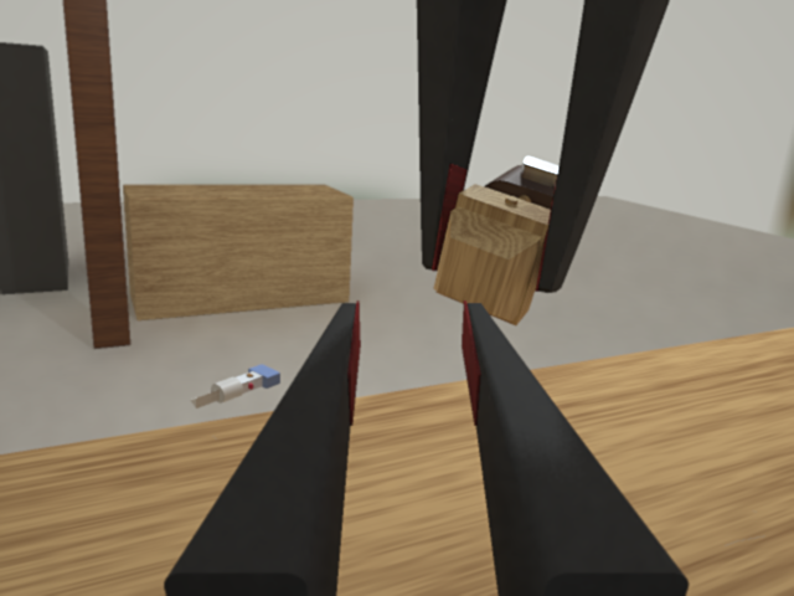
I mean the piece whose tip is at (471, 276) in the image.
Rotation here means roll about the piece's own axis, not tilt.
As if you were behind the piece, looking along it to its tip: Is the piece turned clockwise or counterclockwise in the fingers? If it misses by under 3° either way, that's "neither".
counterclockwise
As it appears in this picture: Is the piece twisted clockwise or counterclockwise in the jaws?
clockwise
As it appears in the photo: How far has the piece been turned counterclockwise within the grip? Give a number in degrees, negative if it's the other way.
-11
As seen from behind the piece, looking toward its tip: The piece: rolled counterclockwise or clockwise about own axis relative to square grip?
counterclockwise
